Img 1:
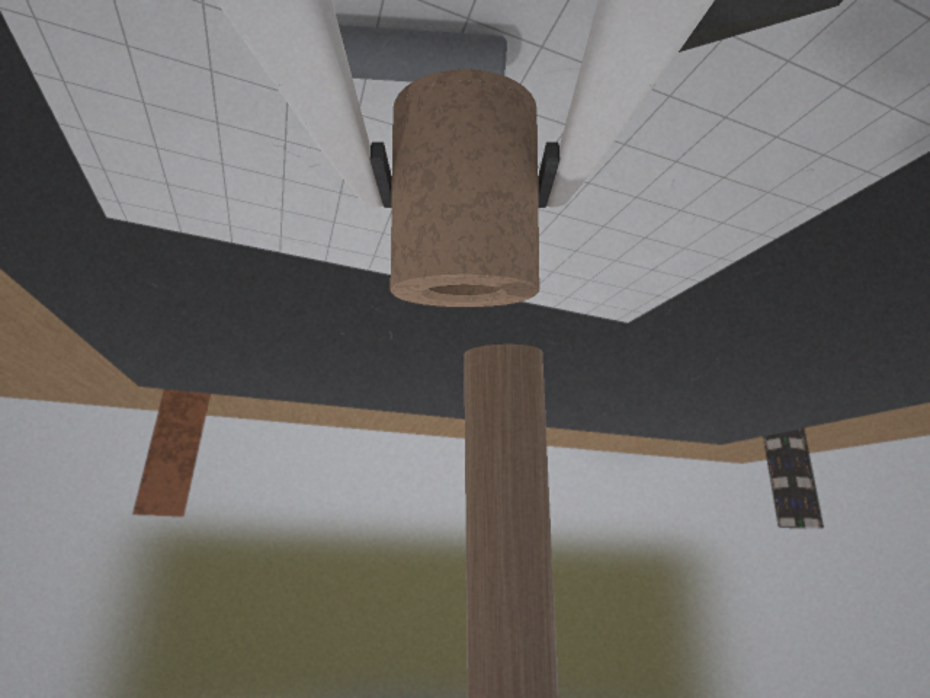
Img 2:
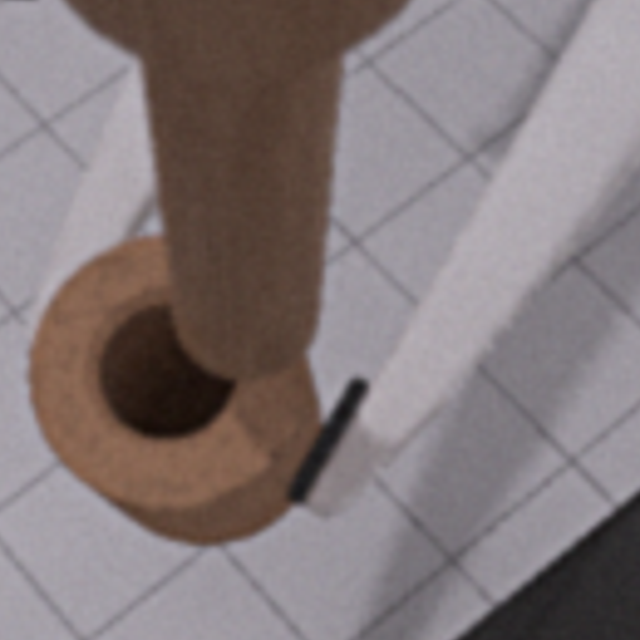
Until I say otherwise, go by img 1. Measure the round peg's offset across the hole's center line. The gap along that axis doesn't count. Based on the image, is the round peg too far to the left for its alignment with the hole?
No

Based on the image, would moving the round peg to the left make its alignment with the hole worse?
No

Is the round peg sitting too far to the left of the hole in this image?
No

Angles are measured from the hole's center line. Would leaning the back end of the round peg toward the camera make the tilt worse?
Yes

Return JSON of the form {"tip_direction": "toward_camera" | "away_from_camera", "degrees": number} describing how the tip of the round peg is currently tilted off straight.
{"tip_direction": "away_from_camera", "degrees": 8.5}

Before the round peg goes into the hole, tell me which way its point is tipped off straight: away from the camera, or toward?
Away

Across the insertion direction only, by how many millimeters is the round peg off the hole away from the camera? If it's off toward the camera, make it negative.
-6.8 mm
